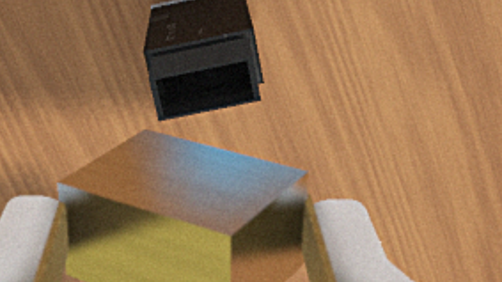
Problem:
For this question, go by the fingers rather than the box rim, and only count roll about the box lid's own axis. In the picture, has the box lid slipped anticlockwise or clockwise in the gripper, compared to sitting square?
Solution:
anticlockwise
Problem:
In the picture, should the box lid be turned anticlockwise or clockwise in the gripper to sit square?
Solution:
clockwise
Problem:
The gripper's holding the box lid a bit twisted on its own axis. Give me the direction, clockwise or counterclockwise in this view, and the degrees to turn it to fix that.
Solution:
Clockwise, 2°
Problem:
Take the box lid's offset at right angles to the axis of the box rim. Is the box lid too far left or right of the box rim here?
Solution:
right
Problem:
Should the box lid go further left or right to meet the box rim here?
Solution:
left
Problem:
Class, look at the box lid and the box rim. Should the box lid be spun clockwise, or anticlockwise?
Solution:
anticlockwise
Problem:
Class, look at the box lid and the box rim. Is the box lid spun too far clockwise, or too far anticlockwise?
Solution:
clockwise
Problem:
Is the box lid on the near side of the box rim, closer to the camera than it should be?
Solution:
Yes
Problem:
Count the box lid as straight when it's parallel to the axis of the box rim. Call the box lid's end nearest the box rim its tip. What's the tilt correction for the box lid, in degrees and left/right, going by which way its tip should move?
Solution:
34° left
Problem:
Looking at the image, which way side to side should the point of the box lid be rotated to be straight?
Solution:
Left
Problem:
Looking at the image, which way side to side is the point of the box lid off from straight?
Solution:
Right
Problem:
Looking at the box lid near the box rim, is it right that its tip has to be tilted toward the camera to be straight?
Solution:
No
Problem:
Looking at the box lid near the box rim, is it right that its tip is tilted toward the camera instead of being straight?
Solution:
Yes
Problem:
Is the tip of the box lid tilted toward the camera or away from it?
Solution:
toward
